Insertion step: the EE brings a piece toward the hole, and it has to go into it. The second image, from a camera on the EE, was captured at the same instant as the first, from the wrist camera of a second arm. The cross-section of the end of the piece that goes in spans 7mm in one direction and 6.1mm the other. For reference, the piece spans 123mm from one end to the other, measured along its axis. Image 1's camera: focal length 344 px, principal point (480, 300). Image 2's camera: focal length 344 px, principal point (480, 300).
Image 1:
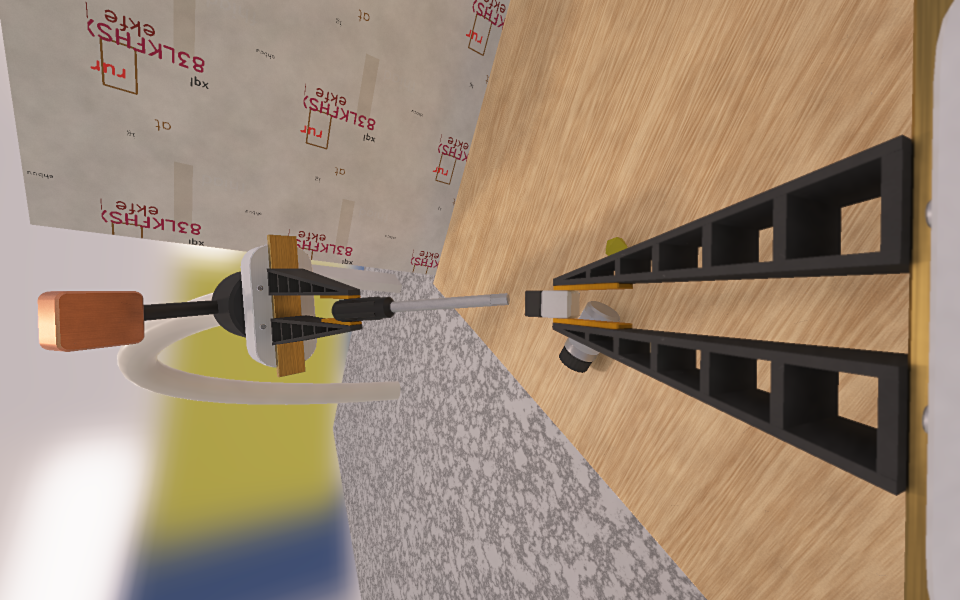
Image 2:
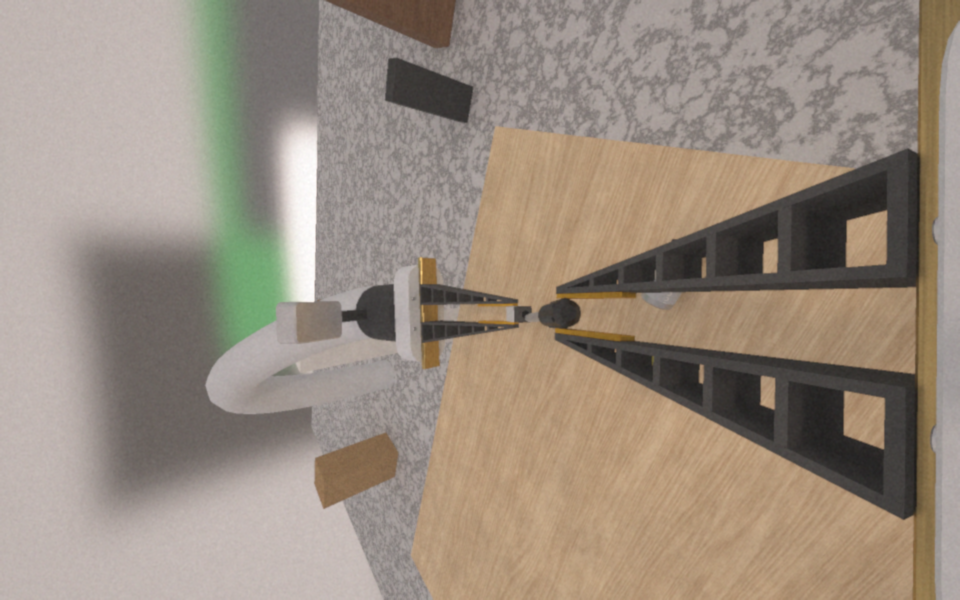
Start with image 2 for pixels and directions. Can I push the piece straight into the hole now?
Not yet. Tilt the piece's rear end 2 deg down in the image and 21 deg away from the camera, pivoting on its tip. Turn it 14 deg counterclockwise, as seen from its rear end. Shift the piece 2.8 mm up in the image and 3.3 mm away from the camera. Then guide it straight in.
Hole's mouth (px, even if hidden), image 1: (530, 303)
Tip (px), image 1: (508, 299)
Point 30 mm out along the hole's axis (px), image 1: (488, 302)
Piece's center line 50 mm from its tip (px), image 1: (430, 304)
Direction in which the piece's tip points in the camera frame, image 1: [0.94, -0.07, -0.32]
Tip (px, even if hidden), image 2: (529, 318)
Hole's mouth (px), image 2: (525, 314)
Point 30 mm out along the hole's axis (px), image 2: (543, 315)
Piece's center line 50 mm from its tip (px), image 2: (540, 316)
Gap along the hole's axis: 12.5 mm
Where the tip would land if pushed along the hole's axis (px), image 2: (521, 317)
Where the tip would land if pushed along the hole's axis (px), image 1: (527, 299)

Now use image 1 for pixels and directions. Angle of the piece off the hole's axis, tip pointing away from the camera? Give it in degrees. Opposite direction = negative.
20

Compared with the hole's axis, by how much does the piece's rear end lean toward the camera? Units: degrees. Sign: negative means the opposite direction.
20
